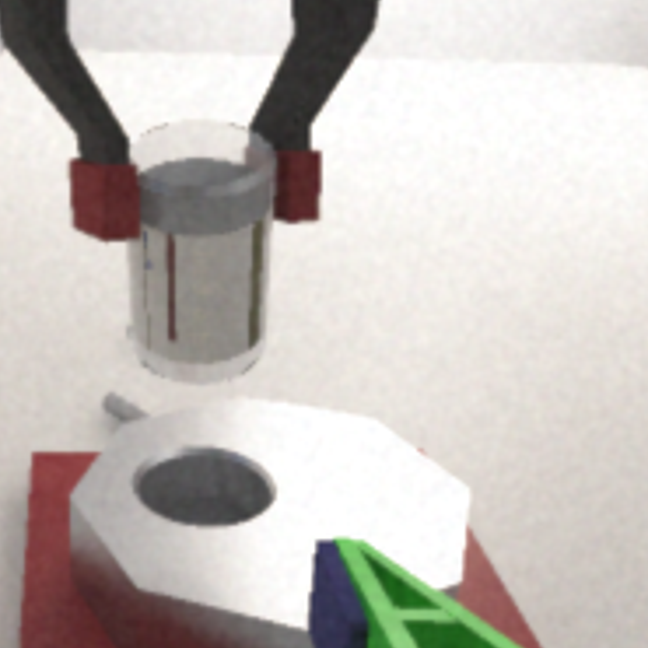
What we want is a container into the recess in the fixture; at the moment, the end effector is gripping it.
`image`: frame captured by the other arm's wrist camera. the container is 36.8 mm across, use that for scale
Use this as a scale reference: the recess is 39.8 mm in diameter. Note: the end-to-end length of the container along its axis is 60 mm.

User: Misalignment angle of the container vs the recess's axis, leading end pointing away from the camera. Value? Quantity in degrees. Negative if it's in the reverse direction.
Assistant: 14

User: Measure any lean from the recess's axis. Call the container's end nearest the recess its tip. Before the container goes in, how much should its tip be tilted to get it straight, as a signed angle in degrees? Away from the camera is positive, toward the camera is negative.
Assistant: -14°

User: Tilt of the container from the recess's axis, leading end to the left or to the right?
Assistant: Right

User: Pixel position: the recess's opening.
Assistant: [204, 484]

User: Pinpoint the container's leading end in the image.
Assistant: [198, 345]

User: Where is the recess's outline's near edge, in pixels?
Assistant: [202, 522]

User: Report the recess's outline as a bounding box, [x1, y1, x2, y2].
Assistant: [138, 449, 271, 522]

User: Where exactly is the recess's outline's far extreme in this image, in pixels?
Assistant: [206, 449]

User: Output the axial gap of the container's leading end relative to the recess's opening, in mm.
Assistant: 47 mm

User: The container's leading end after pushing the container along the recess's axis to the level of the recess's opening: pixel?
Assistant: [190, 487]
